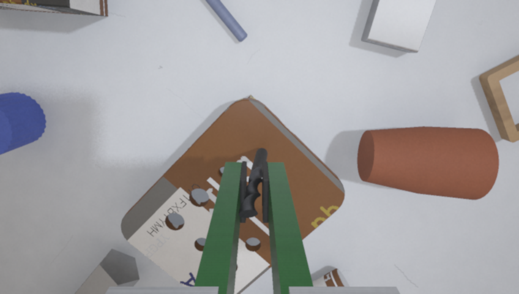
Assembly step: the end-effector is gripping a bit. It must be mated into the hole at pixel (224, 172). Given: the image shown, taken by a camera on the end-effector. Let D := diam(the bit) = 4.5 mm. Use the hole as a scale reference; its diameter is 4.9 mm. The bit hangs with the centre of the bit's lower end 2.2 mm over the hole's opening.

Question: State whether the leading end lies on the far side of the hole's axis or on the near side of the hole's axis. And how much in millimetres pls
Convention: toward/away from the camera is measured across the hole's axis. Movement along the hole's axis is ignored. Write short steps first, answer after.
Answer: Leading end at (261, 153), hole at (224, 172)
Gap along the axis ≈ 2.2 mm
Pushed straight in, it lands at (262, 151)
Its miss has a component of 28.0 px to the near side
Scale that way ≈ 2.36 px/mm
Offset = 28.0 / 2.36 = 11.9 mm
=> near side, 11.9 mm
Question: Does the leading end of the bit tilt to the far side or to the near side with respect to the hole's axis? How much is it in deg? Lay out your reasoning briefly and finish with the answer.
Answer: If it were straight, the bit would be seen about 17° from end-on
It's seen about 15° from end-on
Its back end leans 17 - 15 = 2° to the near side, so its leading end points to the far side
=> far side, 2 degrees
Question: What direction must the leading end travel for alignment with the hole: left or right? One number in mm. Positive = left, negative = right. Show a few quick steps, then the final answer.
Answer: Leading end at (261, 153), hole at (224, 172)
Gap along the axis ≈ 2.2 mm
Pushed straight in, it lands at (262, 151)
Its miss has a component of 32.5 px right
Scale that way ≈ 2.49 px/mm
Offset = 32.5 / 2.49 = 13.1 mm
=> +13.1
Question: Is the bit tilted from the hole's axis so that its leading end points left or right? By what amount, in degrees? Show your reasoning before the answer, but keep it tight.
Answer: Leading end at (261, 153)
50 mm back along its center line: (249, 206)
If it were straight, that would be at (260, 213)
The difference has a component of 11.6 px left
At about 4.08 px/mm, that's 11.6 / 4.08 = 2.8 mm
Its back end leans asin(2.8 / 50) = 3° that way, so its leading end points right
=> right, 3 degrees
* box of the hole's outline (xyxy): [218, 167, 230, 178]
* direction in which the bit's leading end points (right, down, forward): [0.07, -0.24, 0.97]
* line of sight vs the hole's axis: 22 degrees
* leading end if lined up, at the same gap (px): (223, 174)
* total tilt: 4 degrees
